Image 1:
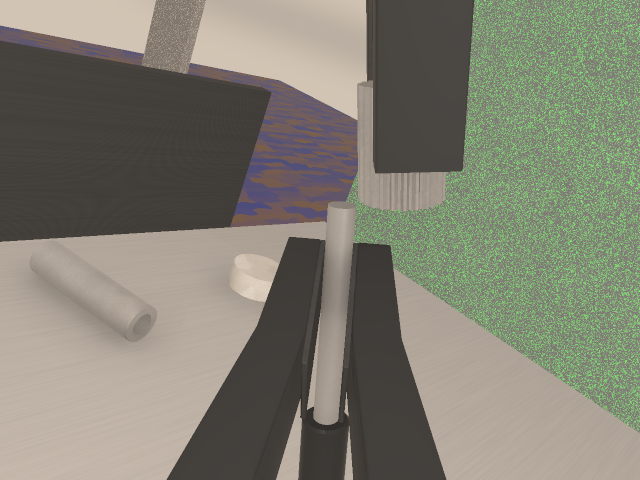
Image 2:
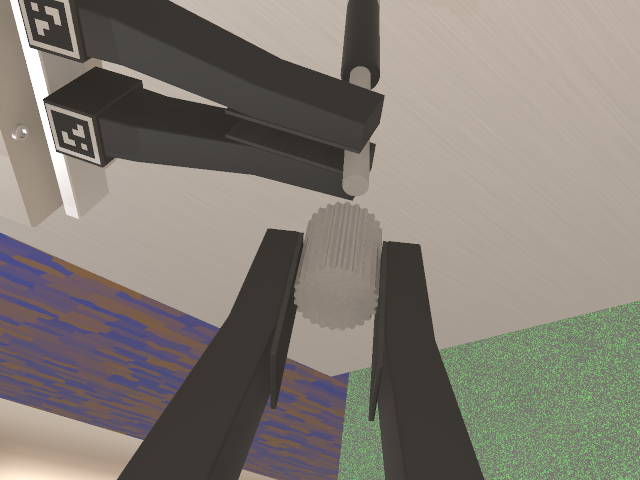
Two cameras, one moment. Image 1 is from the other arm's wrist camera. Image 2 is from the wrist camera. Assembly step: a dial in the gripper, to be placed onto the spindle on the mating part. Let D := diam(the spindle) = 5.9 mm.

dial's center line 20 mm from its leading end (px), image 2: [336, 290]
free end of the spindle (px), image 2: [355, 185]
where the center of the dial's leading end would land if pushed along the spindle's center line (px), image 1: [399, 210]
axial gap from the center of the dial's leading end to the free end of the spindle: 2.8 mm
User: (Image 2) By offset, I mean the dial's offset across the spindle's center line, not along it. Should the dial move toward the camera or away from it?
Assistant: toward
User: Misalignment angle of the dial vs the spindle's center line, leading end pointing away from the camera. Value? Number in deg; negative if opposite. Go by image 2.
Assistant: 5.5
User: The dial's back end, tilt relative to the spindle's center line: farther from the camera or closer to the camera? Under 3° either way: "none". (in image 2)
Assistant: closer
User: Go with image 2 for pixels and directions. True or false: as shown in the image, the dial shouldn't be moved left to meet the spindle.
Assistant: True
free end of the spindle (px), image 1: [342, 204]
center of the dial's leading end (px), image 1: [401, 197]
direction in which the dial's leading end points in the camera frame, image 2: [0.11, -0.60, 0.80]
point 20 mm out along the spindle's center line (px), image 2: [353, 247]
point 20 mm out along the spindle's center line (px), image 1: [349, 107]
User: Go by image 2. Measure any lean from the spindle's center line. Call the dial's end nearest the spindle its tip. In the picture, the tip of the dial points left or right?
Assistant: right
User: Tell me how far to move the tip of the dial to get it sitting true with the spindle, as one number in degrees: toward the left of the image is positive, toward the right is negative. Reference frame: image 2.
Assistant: 2.5°
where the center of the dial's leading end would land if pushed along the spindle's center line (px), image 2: [344, 225]
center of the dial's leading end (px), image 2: [344, 233]
